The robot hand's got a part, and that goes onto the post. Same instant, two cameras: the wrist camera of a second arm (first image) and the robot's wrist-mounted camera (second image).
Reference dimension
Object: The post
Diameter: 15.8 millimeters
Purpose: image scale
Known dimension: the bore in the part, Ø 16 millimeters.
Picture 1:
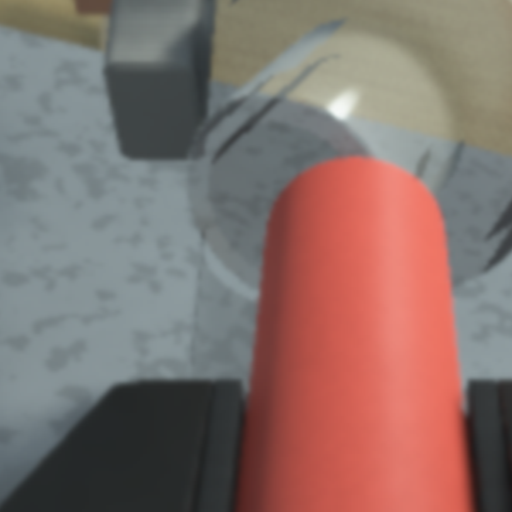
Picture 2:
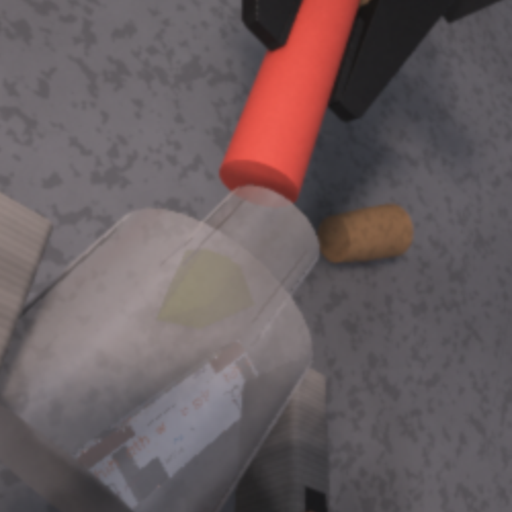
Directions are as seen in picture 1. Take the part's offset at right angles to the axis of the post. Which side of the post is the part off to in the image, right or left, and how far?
Left, 6.2 mm

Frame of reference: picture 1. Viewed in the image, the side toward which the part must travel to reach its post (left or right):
Right

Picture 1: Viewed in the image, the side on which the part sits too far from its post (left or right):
Left

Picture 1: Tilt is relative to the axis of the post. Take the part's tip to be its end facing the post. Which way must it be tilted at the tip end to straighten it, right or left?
right

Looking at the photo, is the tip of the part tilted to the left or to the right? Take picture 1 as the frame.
To the left.
